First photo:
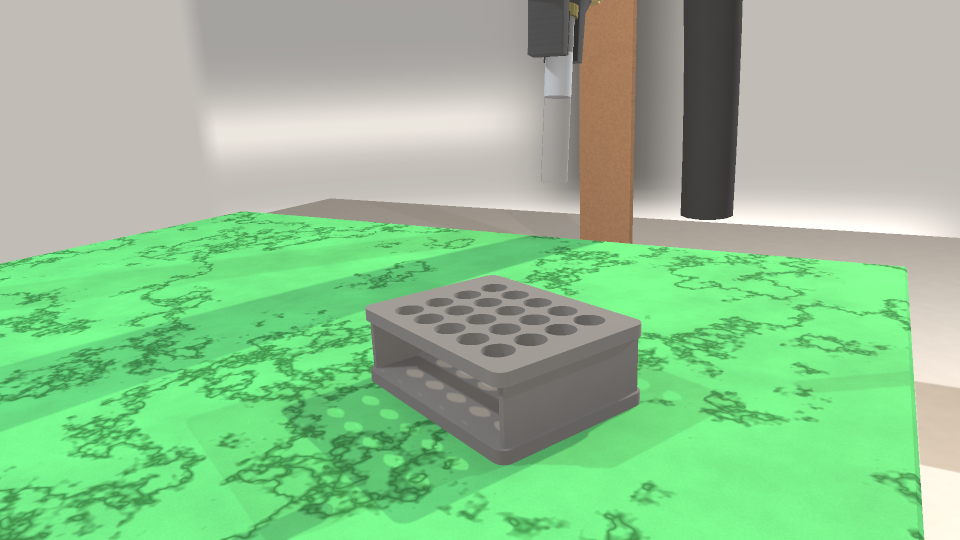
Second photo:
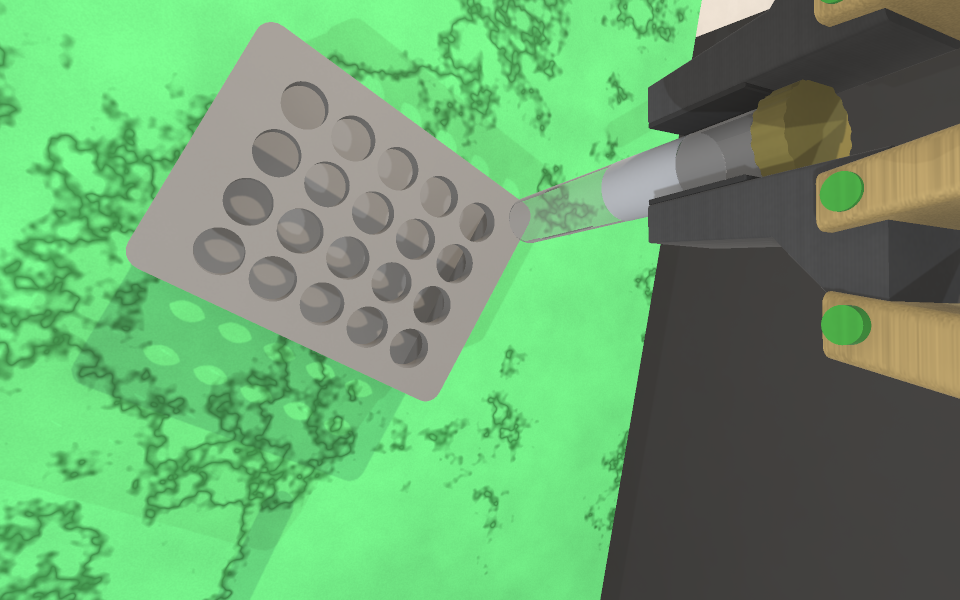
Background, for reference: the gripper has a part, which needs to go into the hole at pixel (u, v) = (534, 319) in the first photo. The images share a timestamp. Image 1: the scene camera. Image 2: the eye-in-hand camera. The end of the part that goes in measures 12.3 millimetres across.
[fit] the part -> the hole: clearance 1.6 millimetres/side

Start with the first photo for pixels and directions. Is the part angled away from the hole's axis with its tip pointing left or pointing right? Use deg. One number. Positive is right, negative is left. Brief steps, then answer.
Tip at (553, 183)
50 mm back along its center line: (558, 71)
If it were straight, that would be at (552, 70)
The difference has a component of 6.4 px right
At about 2.25 px/mm, that's 6.4 / 2.25 = 2.8 mm
Its rear end leans asin(2.8 / 50) = 3° that way, so its tip points left
So: -3

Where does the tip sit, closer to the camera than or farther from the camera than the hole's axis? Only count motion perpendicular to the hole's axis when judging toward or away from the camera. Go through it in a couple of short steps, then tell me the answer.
The first photo: tip at (553, 183), hole at (534, 319)
The second photo: tip at (527, 220), hole at (415, 239)
Let g be the gap along the axis, d the offset away from the first photo's camera, and s the offset to the right in the first photo
s ≈ 10.3 mm
In the first photo it looks 63.0 mm out along the axis: 0.94 g + 0.34 d - 0.01 s = 63.0
In the second photo it looks -7.4 mm across the axis (down is positive): -0.93 d - 0.37 s = -7.4
Solving: g = 65.7 mm, d = 3.9 mm
So: Farther

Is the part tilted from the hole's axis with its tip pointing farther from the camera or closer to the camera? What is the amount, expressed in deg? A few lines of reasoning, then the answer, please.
If it were straight, the part would be seen about 82° from end-on
It's seen about 90° from end-on
Its rear end leans 90 - 82 = 8° farther from the camera, so its tip points closer to the camera
So: Closer, 8°
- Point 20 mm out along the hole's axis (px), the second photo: (435, 241)
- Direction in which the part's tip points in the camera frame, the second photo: [-0.43, 0.02, 0.90]
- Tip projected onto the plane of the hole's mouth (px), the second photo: (437, 221)
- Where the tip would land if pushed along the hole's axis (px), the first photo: (555, 316)
